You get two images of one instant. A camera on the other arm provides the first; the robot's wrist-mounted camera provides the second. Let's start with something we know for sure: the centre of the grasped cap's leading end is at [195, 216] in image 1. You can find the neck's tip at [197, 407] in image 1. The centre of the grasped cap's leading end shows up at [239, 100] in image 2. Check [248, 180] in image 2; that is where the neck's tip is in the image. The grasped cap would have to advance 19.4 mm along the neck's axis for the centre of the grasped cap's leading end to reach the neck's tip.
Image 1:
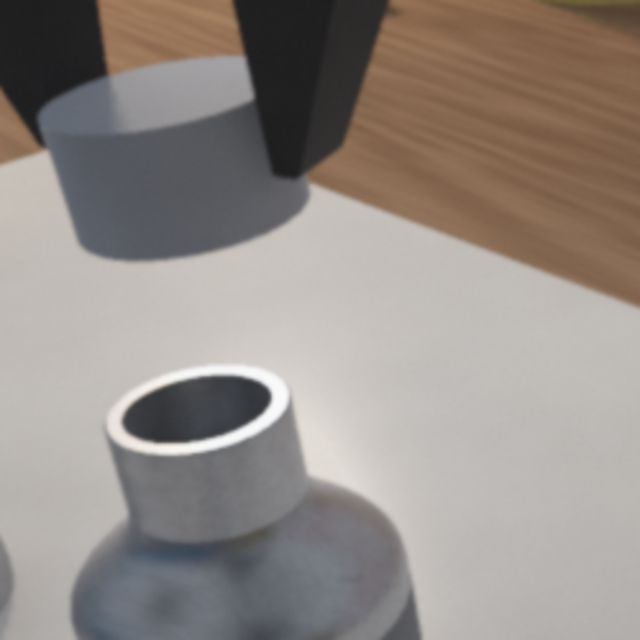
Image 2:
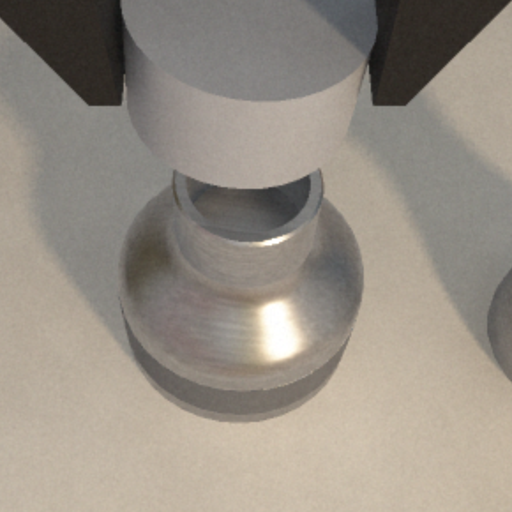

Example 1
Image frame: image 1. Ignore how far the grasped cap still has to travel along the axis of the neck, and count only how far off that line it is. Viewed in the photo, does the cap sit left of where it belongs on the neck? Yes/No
No

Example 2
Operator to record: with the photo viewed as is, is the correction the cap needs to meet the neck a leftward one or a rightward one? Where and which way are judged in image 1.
Leftward

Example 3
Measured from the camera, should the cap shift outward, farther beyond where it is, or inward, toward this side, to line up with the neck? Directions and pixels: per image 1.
Inward

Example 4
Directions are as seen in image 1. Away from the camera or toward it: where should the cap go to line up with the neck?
Toward it

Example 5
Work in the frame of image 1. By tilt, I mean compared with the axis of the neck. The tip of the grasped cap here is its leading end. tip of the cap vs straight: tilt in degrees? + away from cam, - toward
-1.7°

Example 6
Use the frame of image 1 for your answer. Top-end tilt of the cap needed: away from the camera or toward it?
The top end needs tilting 1.7° toward the camera.
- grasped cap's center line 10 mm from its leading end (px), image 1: [168, 117]
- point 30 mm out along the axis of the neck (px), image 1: [127, 126]
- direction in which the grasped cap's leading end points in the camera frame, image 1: [0.12, 0.81, 0.57]
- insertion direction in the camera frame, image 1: [0.08, 0.80, 0.59]
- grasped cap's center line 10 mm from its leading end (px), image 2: [248, 23]
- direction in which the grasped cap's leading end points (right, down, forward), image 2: [-0.10, 0.45, 0.89]
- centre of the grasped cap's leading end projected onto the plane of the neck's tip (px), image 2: [233, 209]
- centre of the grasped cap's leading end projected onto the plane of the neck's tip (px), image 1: [236, 389]
